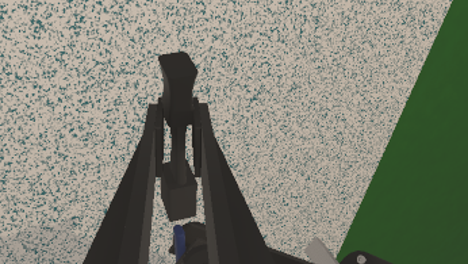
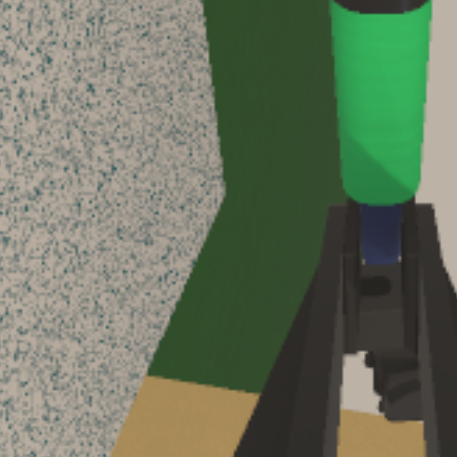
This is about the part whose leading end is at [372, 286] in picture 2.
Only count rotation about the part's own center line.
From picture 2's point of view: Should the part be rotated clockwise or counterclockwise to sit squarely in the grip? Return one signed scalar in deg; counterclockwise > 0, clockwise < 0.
16

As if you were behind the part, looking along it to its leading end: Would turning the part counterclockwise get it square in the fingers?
no

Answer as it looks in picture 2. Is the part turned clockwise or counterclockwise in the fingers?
clockwise

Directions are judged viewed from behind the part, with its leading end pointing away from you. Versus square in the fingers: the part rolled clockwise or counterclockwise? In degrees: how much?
16° counterclockwise

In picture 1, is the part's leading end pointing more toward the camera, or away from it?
away

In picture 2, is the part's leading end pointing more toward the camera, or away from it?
toward
